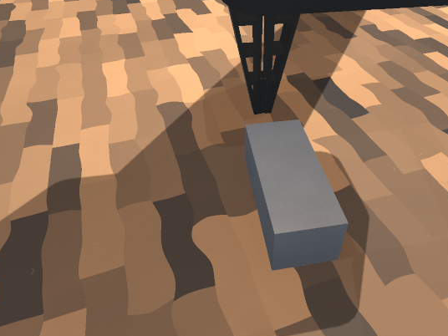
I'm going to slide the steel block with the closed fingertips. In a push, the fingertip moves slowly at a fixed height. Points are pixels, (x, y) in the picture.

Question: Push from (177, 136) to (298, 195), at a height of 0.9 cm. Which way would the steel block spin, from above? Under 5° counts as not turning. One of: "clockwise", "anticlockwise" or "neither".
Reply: clockwise
